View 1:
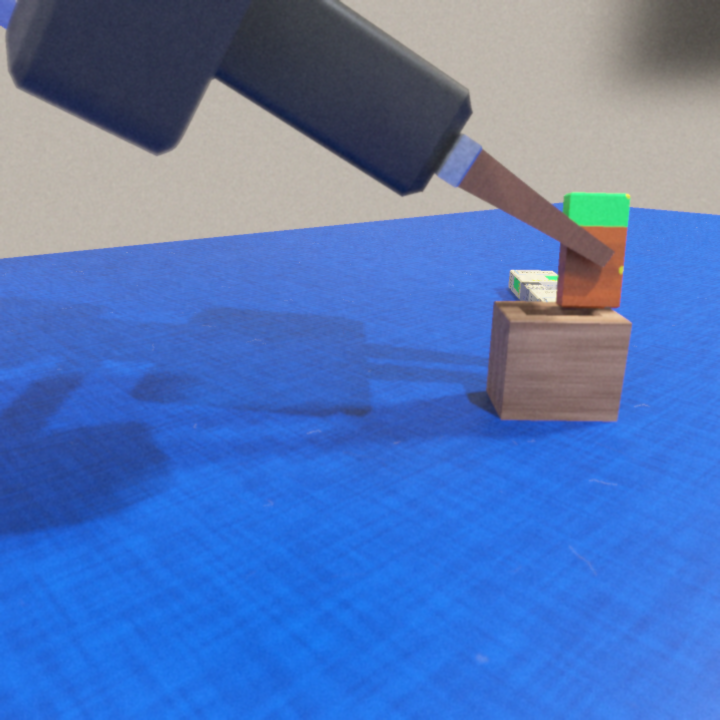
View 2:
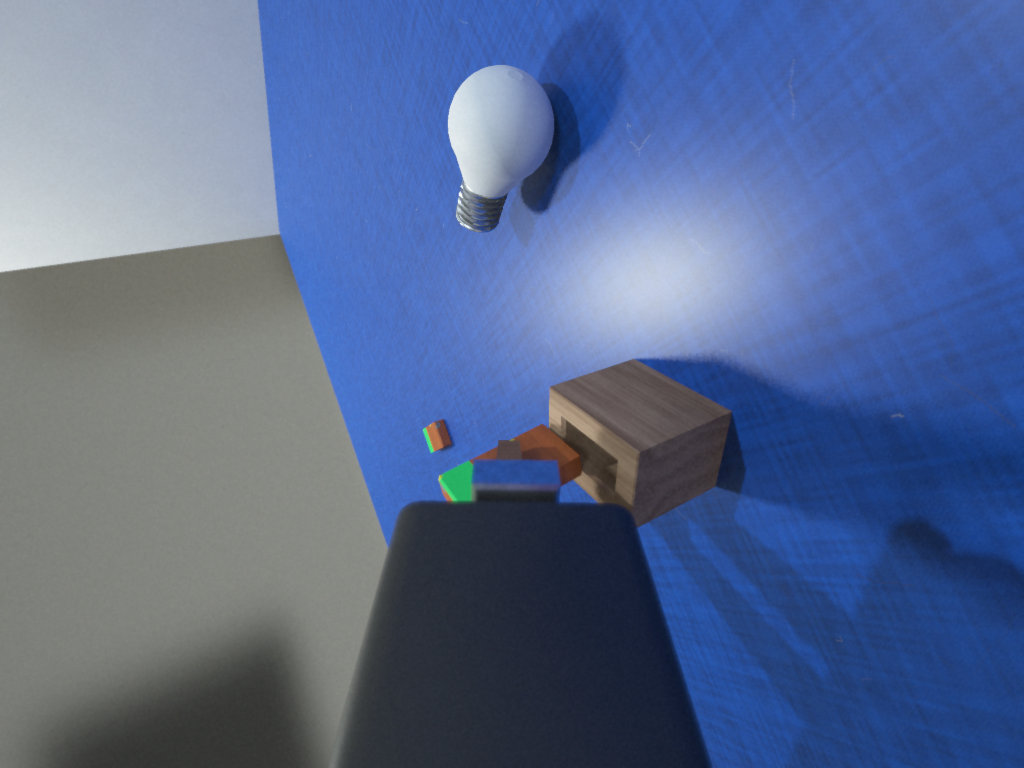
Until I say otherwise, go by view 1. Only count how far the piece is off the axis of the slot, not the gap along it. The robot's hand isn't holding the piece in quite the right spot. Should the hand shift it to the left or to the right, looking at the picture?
It should shift it to the left.
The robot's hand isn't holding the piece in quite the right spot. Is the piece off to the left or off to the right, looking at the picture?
It's off to the right.
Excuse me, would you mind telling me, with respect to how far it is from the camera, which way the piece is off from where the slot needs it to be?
Too far from the camera
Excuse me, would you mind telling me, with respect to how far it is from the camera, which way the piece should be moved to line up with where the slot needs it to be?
Nearer the camera
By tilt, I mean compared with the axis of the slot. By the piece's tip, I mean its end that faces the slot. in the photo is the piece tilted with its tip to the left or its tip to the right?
right
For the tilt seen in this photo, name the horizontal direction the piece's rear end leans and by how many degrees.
Left, 2.2°
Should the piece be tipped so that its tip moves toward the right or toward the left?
Its tip should move toward the left.
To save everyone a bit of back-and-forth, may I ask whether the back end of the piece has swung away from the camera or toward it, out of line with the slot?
Away
